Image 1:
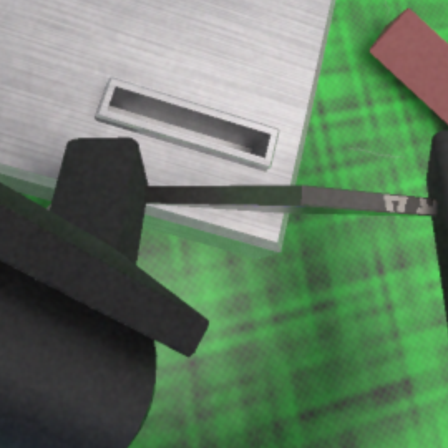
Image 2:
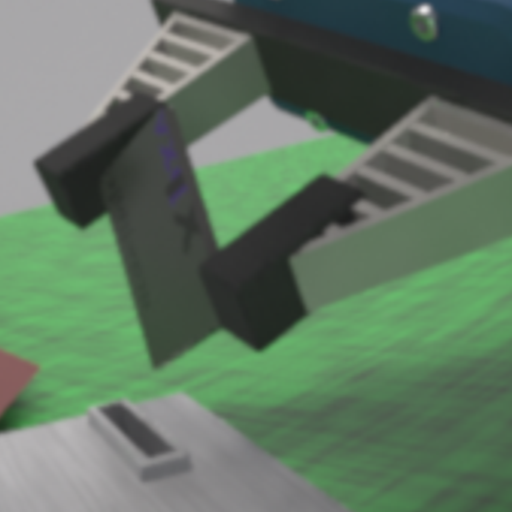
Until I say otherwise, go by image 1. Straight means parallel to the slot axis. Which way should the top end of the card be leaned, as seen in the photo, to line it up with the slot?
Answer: Left
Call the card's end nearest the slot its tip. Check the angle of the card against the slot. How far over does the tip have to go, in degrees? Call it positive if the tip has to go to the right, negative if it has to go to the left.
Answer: +26.1°
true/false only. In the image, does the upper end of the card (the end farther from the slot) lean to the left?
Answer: false
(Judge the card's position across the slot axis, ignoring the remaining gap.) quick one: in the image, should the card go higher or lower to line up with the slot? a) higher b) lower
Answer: a
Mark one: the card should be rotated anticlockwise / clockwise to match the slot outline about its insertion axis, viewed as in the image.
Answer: clockwise
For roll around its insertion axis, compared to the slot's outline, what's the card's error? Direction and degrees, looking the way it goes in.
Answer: Counterclockwise 13.3°
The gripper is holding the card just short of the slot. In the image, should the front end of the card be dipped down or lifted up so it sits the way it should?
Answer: down
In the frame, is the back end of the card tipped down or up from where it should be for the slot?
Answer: down
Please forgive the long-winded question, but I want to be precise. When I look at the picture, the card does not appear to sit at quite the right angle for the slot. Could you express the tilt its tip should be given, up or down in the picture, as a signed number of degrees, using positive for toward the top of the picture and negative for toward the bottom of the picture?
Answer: -5.7°
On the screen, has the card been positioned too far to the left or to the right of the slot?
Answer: It has been positioned too far to the right.
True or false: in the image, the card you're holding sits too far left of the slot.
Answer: False
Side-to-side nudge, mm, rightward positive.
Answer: -1.9 mm
